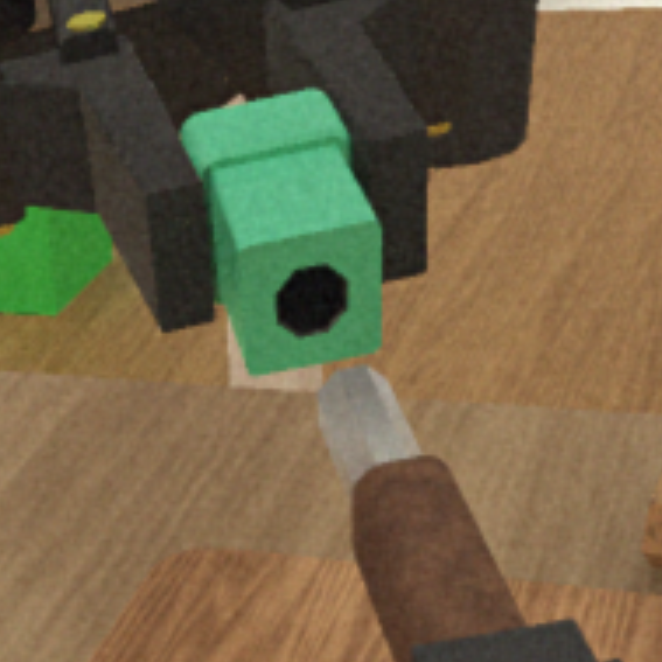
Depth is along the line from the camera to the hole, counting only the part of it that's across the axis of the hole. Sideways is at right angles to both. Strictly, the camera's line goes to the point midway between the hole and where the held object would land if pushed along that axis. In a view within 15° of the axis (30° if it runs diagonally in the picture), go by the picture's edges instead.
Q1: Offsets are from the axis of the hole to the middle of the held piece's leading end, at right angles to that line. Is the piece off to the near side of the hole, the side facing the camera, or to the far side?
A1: near
